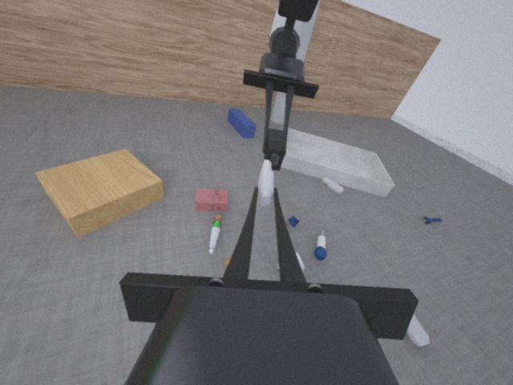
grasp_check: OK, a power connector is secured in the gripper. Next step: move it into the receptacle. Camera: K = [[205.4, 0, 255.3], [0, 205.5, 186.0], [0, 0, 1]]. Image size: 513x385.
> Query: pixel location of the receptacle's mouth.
[274, 160]

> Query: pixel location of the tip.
[266, 166]

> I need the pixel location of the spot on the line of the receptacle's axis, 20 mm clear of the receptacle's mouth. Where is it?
[274, 173]

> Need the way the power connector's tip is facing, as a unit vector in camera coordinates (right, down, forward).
[0.06, -0.73, 0.68]

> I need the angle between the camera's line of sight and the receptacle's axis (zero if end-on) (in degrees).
40

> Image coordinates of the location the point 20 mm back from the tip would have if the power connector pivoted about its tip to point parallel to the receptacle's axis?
[265, 179]

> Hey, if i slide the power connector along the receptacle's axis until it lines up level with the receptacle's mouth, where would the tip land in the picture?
[266, 160]

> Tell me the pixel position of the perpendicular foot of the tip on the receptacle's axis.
[274, 165]

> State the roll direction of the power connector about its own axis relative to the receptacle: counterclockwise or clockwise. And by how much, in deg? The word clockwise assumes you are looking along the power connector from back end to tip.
2° clockwise
